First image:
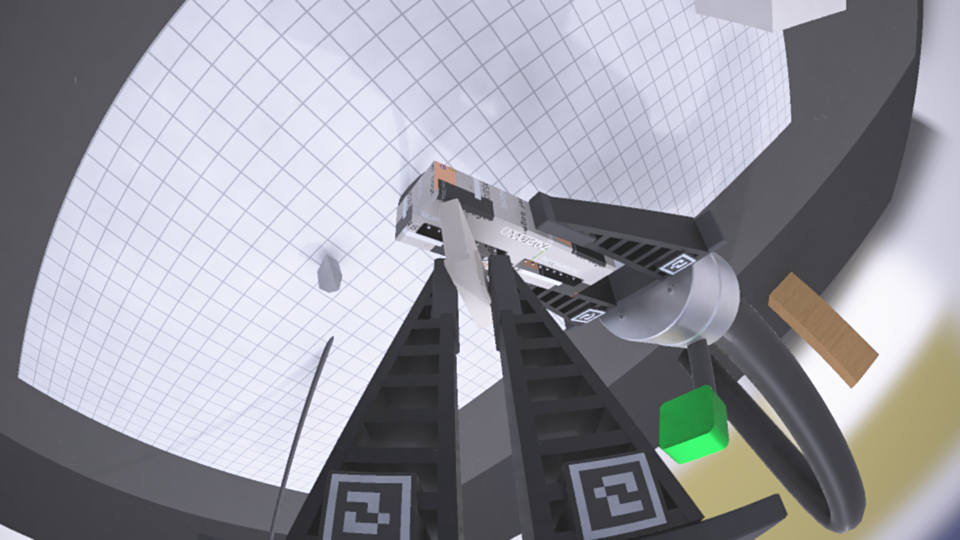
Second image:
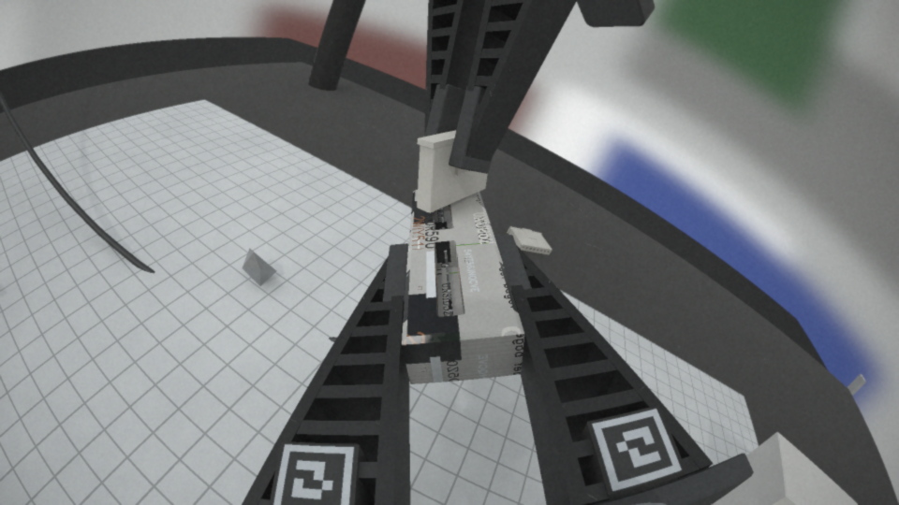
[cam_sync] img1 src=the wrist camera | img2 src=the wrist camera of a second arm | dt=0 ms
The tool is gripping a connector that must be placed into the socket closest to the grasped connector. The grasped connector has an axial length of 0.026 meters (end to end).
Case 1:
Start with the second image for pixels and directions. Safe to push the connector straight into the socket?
No. Swing the connector's tail end 8 degrees to the left, pivoting on its leading end. Turn it 42 degrees anticlockwise, as seen from its tail end. Move the connector 5 mm to the left and 4 mm toward the viewer. Then push it straight in.
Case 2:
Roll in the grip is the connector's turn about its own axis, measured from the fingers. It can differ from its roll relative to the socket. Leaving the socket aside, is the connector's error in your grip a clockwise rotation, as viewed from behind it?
No
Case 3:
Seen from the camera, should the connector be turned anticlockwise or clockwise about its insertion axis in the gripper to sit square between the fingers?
Clockwise
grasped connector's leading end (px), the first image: (462, 237)
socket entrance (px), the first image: (463, 242)
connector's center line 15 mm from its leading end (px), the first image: (469, 270)
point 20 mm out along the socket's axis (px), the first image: (466, 290)
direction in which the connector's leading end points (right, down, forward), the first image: [-0.16, -0.77, 0.62]
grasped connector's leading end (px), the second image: (453, 197)
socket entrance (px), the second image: (441, 207)
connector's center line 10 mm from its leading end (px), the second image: (456, 173)
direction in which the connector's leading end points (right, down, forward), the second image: [-0.08, 0.85, 0.52]
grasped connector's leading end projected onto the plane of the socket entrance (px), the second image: (454, 202)
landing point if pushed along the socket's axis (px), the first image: (462, 232)
